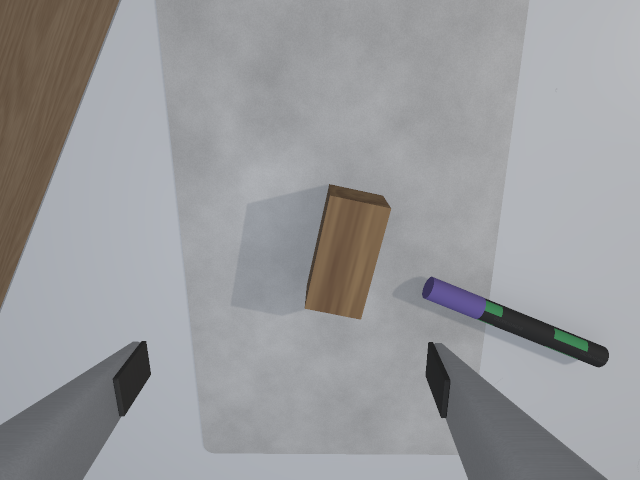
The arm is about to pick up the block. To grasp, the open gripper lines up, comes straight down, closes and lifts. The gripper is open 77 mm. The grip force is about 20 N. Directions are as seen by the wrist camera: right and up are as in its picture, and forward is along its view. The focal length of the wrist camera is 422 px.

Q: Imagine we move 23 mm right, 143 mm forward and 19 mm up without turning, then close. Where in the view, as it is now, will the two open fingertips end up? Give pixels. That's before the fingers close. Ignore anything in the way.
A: (280, 261) and (405, 262)

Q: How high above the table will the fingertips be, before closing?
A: 33 mm

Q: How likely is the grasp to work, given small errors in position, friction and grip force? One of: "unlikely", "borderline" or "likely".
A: likely
